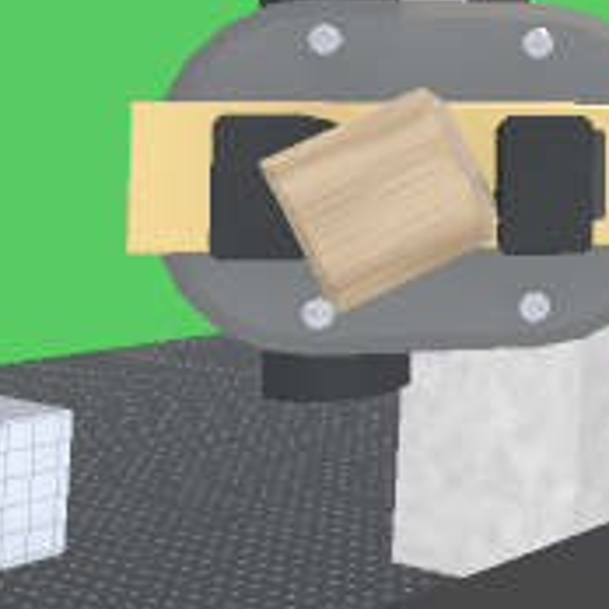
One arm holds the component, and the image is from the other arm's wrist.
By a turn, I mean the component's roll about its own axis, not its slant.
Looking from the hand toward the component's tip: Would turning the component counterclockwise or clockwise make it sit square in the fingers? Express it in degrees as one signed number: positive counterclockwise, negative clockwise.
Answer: 26.3
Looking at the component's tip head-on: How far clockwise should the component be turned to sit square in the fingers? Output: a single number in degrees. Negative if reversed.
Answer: 26.3
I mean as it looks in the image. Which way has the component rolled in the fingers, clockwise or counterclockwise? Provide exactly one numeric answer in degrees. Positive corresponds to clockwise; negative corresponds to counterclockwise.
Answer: -26.3
